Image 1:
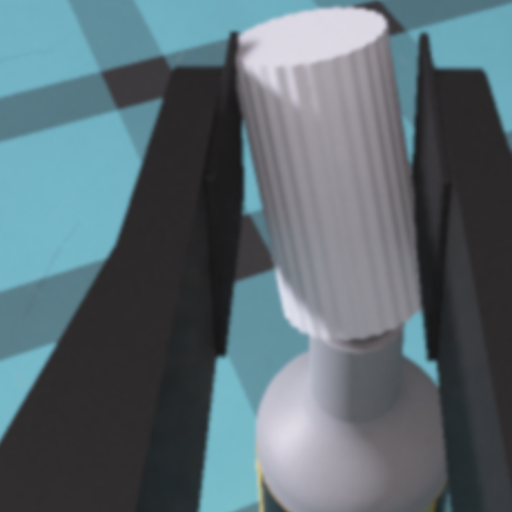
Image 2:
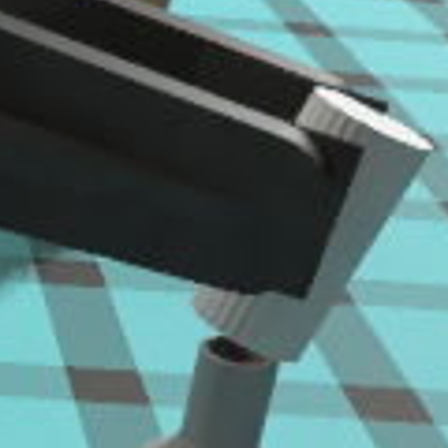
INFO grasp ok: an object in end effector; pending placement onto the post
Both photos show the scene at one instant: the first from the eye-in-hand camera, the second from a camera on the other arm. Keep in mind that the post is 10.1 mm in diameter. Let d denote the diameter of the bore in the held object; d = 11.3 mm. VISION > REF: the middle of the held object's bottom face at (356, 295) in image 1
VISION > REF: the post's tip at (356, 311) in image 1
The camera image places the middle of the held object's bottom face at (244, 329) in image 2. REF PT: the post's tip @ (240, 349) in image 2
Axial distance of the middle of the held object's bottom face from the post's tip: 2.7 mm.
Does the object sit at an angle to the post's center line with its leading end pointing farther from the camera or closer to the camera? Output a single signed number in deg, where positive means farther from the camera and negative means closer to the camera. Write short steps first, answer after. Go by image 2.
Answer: If it were straight, the object would be seen about 67° from end-on
It's seen about 76° from end-on
Its rear end leans 76 - 67 = 9° farther from the camera, so its leading end points closer to the camera
=> -9
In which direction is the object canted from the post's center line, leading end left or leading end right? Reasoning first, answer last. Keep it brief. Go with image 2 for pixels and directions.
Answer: Leading end at (244, 329)
20 mm back along its center line: (332, 185)
If it were straight, that would be at (281, 175)
The difference has a component of 52.7 px right
At about 8.75 px/mm, that's 52.7 / 8.75 = 6.0 mm
Its rear end leans asin(6.0 / 20) = 17° that way, so its leading end points left
=> Left
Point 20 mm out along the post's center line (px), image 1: (360, 171)
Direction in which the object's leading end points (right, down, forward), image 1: [0.18, 0.93, 0.32]
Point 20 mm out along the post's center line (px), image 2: (277, 197)
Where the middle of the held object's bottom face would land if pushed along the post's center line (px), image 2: (240, 349)
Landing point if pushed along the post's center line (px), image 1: (355, 312)
